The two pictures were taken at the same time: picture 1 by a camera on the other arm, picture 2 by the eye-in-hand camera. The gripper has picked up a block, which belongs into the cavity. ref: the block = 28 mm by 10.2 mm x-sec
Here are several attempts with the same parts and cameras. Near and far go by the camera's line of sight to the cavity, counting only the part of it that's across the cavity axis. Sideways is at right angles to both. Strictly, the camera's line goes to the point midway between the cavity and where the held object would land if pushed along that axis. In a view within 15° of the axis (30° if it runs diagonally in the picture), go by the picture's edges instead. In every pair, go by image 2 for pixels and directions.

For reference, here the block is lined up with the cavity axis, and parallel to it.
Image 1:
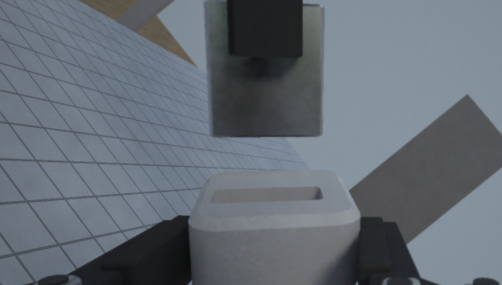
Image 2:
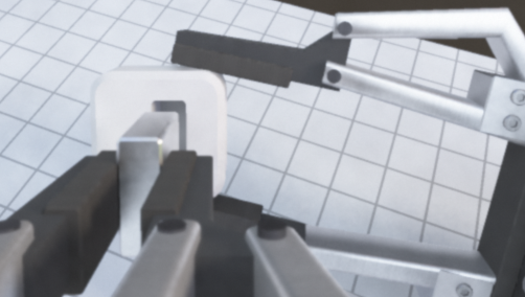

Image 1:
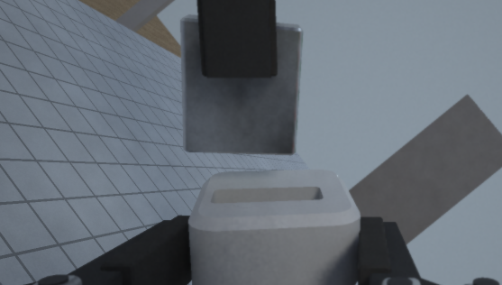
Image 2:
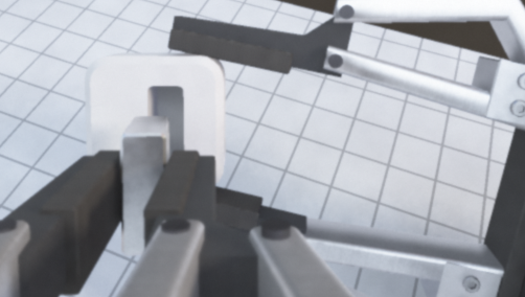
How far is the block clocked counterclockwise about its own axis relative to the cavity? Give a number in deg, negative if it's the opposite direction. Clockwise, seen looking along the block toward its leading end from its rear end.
0
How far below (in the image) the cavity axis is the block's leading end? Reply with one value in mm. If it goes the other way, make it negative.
7
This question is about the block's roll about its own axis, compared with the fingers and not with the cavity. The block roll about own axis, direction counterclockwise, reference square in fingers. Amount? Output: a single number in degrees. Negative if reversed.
0
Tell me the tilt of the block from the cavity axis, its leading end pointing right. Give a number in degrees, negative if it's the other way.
-6
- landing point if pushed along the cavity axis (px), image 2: (158, 154)
